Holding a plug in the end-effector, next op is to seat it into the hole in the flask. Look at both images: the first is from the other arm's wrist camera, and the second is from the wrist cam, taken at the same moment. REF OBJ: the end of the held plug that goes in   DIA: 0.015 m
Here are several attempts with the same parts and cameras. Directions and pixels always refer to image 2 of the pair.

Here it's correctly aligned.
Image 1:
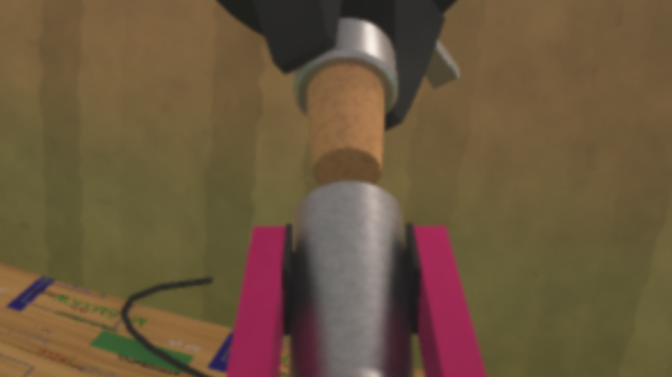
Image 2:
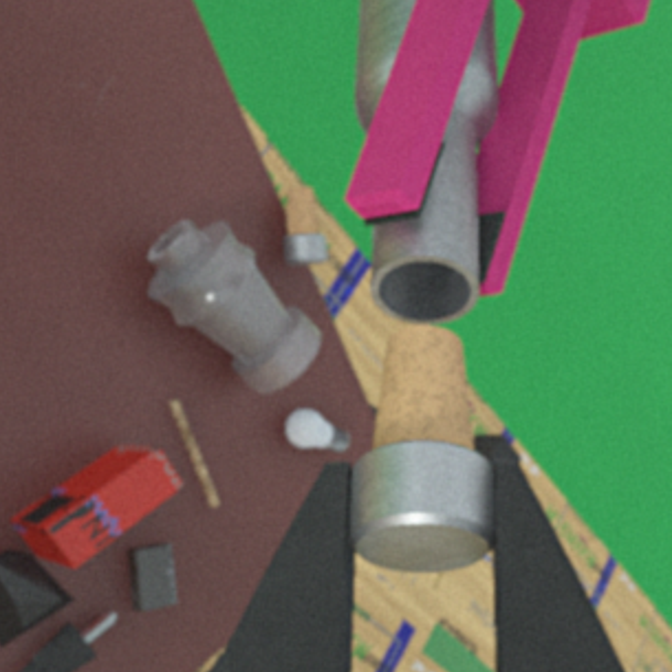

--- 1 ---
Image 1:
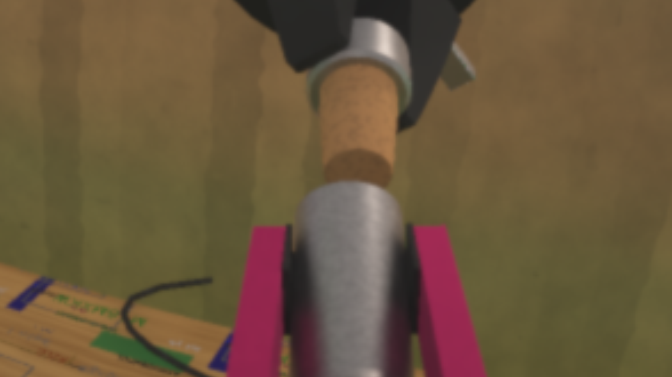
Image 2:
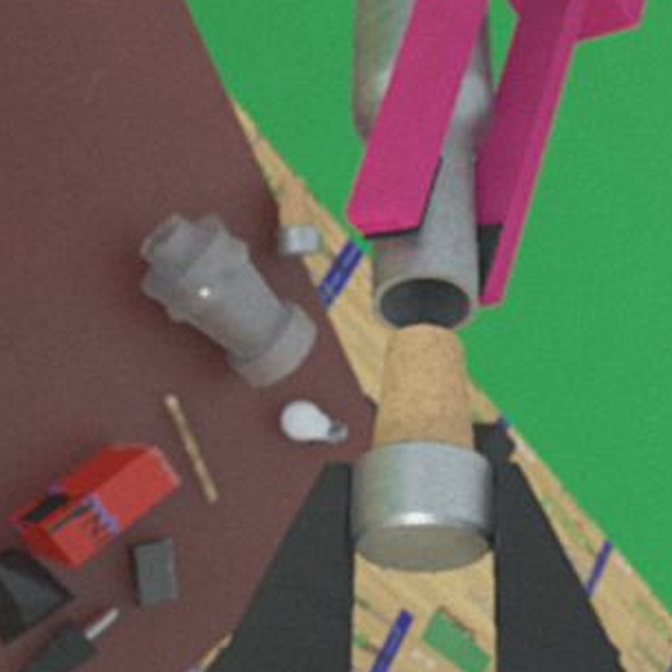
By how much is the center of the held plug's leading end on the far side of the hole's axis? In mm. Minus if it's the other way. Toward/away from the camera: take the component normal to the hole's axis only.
-2

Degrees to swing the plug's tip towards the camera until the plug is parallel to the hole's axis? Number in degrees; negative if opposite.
+1

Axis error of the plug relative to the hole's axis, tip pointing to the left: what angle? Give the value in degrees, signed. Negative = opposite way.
-1
